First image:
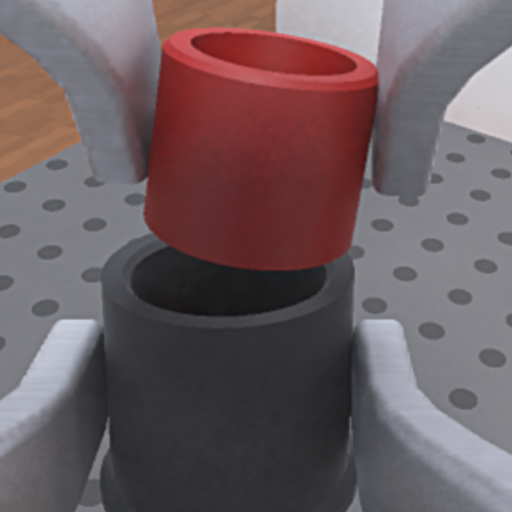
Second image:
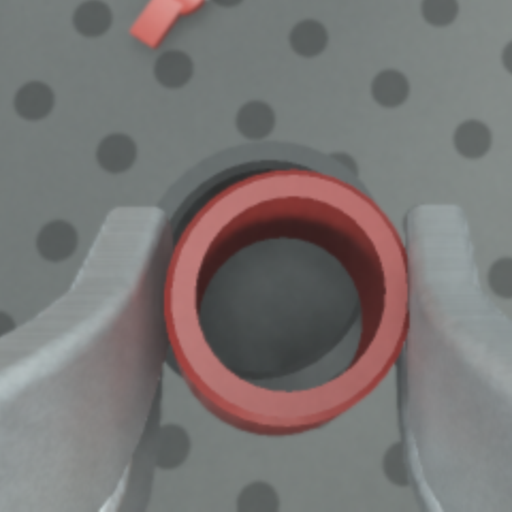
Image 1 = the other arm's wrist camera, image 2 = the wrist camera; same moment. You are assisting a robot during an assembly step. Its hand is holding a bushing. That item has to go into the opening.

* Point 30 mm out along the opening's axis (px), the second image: [233, 208]
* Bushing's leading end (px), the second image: [281, 320]
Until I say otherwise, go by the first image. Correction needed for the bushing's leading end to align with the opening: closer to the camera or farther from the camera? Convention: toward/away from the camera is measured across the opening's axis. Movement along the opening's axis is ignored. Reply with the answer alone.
Farther
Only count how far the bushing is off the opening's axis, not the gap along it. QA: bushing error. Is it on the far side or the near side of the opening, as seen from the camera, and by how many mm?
Near side, 8.4 mm
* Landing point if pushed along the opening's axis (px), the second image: [288, 331]
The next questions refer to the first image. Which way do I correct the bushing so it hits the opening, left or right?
left
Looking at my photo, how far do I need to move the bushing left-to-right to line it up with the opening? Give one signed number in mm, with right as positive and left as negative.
-2.5 mm
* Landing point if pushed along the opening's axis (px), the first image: [250, 295]
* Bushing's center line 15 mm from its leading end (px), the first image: [267, 101]
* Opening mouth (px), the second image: [263, 265]
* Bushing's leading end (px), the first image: [249, 222]
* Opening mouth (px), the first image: [229, 266]
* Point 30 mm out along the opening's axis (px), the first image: [227, 38]
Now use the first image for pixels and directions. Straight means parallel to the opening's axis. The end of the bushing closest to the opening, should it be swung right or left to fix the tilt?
It should be swung right.
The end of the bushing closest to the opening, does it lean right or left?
It leans left.
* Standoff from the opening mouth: 9.5 mm
